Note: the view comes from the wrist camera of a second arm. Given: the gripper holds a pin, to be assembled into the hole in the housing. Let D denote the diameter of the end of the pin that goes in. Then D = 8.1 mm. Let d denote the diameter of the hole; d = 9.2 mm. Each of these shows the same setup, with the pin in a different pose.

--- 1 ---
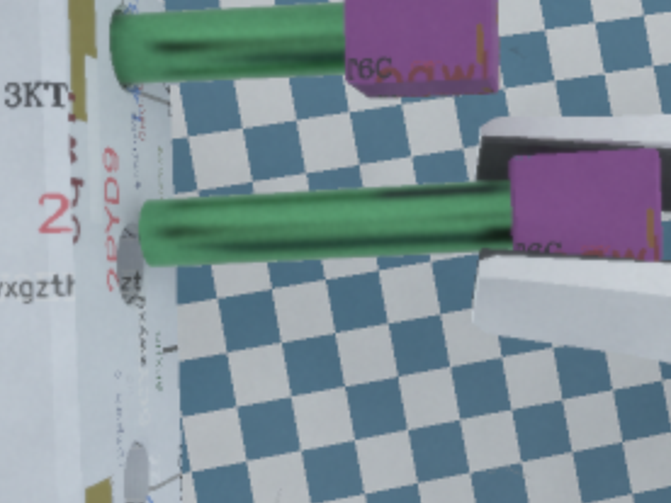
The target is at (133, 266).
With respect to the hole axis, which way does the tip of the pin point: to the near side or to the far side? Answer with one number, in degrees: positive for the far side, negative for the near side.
-1

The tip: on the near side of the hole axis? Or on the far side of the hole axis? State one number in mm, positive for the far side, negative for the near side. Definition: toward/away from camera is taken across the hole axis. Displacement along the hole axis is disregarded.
+1.0

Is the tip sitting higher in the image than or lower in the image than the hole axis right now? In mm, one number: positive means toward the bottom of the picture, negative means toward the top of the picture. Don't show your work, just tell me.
-3.8

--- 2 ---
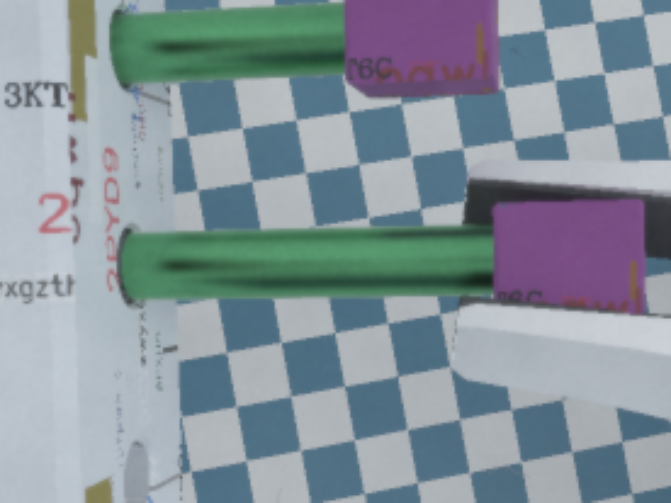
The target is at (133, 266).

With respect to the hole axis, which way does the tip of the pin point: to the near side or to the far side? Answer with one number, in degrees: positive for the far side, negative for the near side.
0

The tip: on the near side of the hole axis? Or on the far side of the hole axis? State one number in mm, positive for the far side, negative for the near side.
0.0

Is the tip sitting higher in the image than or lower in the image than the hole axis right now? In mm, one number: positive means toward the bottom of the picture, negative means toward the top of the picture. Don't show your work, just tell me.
0.0

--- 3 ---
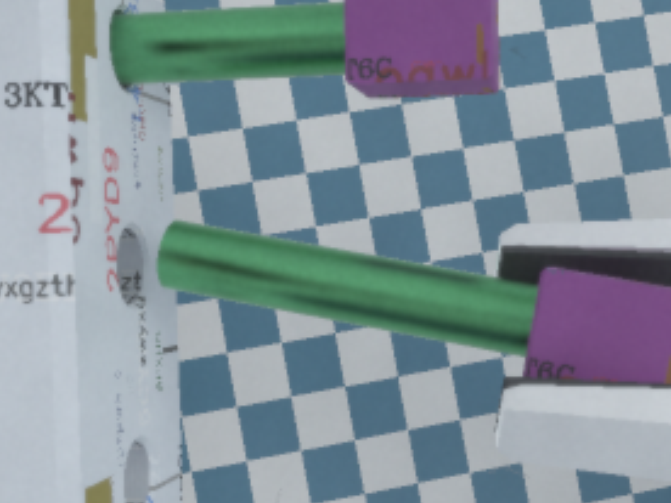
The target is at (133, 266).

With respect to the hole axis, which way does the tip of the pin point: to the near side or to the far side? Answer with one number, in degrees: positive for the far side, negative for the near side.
+3

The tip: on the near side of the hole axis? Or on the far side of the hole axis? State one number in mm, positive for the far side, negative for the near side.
-1.8

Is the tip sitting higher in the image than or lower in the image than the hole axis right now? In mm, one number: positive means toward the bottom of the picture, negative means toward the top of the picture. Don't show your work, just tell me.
-1.3

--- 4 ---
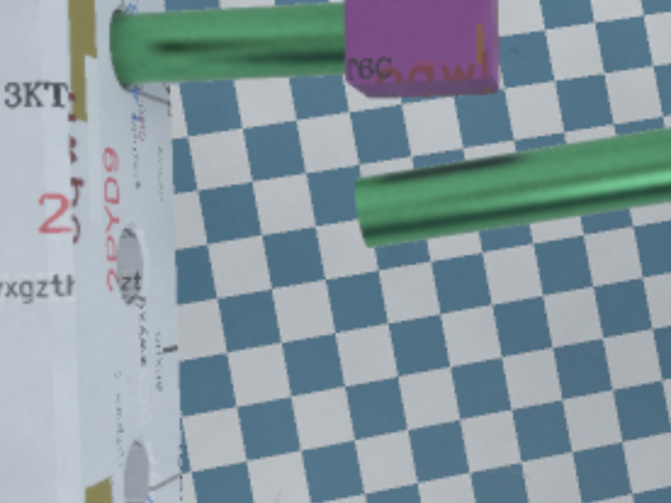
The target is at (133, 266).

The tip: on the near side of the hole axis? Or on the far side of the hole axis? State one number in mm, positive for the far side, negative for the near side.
-1.1

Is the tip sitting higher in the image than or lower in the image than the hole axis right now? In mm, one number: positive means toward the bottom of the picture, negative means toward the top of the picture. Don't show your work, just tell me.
-5.6

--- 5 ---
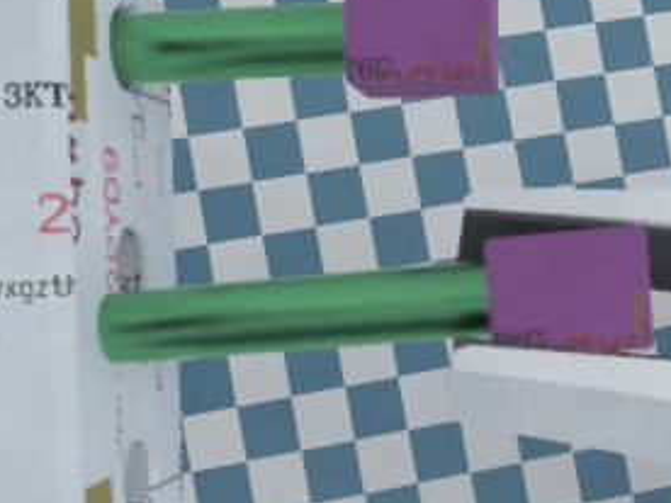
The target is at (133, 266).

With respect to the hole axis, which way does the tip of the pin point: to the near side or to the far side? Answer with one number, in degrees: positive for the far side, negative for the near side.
+1

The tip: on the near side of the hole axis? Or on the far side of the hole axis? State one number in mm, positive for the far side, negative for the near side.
-7.4

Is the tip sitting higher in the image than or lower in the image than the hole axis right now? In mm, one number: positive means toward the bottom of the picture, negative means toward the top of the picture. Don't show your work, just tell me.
+7.1

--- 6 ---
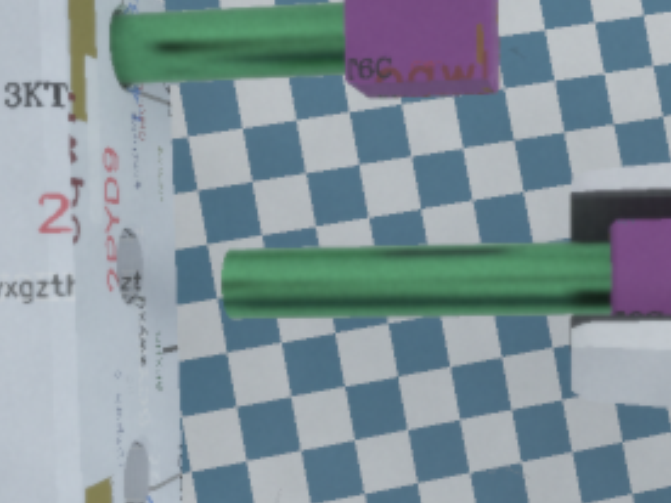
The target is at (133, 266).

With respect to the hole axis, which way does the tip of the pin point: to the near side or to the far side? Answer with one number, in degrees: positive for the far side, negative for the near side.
0

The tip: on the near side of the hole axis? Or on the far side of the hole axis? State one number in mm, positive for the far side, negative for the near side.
-1.9

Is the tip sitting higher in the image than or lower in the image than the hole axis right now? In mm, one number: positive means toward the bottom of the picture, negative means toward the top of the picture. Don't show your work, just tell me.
+2.3

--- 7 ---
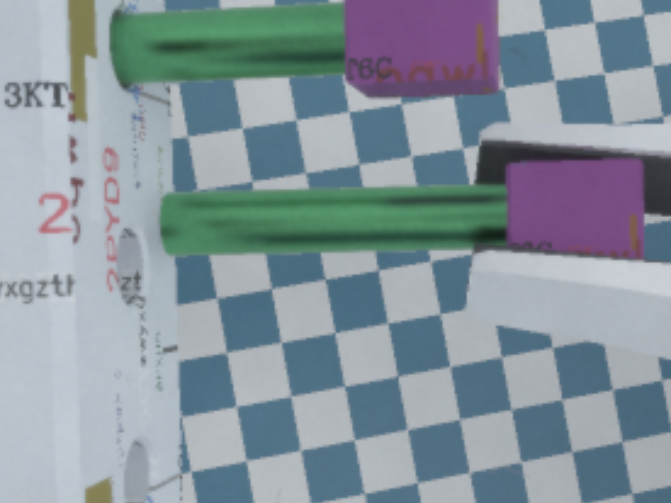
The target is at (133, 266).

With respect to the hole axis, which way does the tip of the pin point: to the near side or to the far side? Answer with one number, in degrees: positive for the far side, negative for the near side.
-3

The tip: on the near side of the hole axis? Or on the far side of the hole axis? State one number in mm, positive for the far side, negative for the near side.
+11.1

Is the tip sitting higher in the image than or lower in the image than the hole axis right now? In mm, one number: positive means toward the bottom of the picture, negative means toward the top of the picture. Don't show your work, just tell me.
-5.1

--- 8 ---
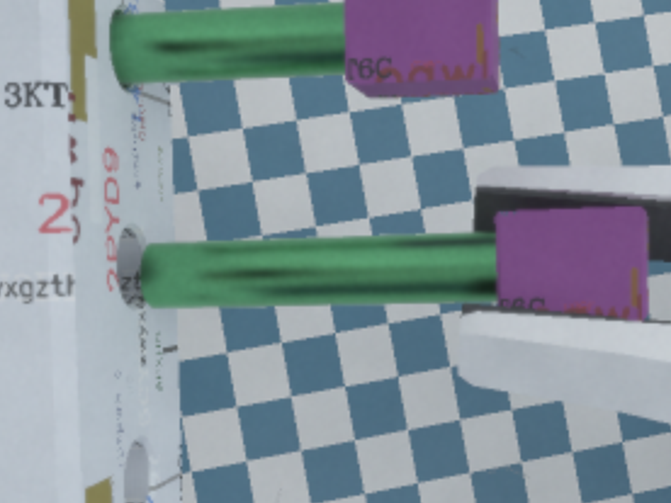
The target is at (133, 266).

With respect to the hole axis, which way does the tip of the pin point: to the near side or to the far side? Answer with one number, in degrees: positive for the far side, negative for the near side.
+4

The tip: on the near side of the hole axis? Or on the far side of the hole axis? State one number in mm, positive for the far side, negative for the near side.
+4.5

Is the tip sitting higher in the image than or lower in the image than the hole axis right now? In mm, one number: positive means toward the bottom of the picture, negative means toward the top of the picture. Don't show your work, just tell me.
+1.2
